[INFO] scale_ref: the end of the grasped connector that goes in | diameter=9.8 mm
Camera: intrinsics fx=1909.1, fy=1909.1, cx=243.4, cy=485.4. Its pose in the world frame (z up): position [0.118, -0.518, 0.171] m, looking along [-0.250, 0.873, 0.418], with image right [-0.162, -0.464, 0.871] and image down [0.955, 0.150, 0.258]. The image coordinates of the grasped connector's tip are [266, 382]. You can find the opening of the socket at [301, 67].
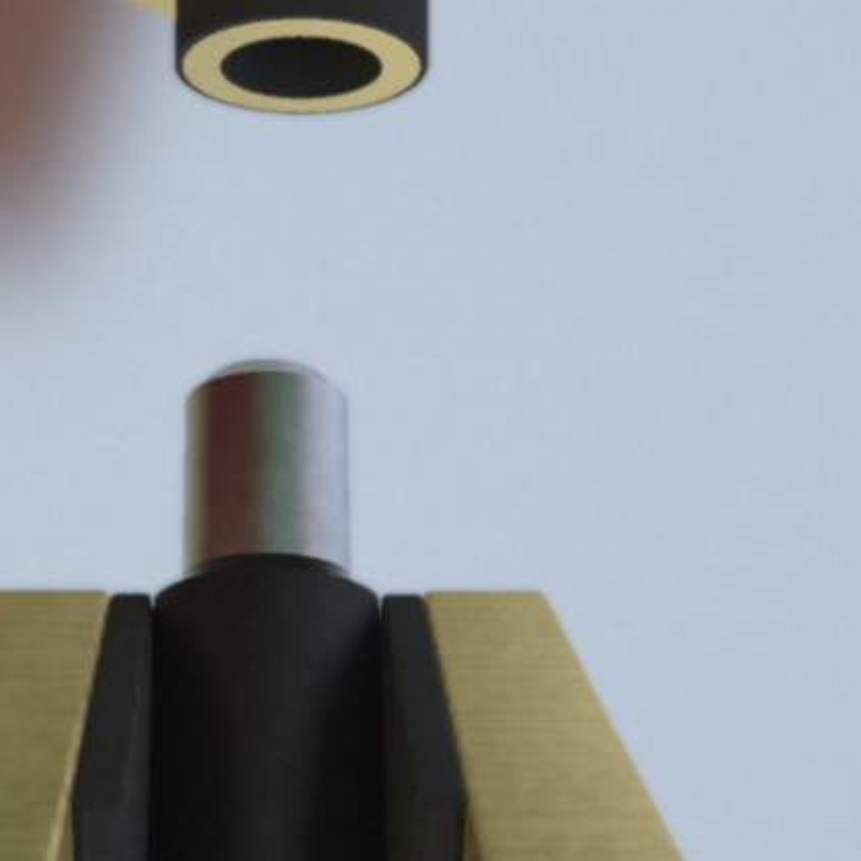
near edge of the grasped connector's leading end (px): [266, 358]
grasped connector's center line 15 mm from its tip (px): [266, 620]
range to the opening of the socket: 12.1 cm
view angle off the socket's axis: 68 degrees
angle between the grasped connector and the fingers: 50 degrees
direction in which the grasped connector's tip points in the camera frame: [0.00, -0.93, 0.36]
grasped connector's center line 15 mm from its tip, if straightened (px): [263, 630]
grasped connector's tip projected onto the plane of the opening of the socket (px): [270, 67]

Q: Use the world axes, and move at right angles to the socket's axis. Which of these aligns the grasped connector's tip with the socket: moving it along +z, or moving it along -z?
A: +z

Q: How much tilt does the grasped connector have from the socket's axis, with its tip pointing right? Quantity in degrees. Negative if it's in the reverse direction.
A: -1

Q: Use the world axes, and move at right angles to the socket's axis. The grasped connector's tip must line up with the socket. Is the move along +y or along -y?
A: -y

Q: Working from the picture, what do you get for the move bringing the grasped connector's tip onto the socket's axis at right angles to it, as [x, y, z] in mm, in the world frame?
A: [-0.3, -0.9, 1.7]

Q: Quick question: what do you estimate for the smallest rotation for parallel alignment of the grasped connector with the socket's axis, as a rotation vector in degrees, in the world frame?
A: [-2, -5, 10]

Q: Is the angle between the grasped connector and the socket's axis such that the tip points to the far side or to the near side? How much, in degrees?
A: 11 degrees to the far side

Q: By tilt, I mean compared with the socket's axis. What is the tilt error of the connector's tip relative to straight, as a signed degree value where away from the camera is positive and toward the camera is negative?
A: +11°

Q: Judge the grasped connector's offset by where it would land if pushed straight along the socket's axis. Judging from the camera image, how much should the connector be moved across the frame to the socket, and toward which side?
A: 2 mm toward the right

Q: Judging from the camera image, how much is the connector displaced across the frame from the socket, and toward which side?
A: 2 mm toward the left
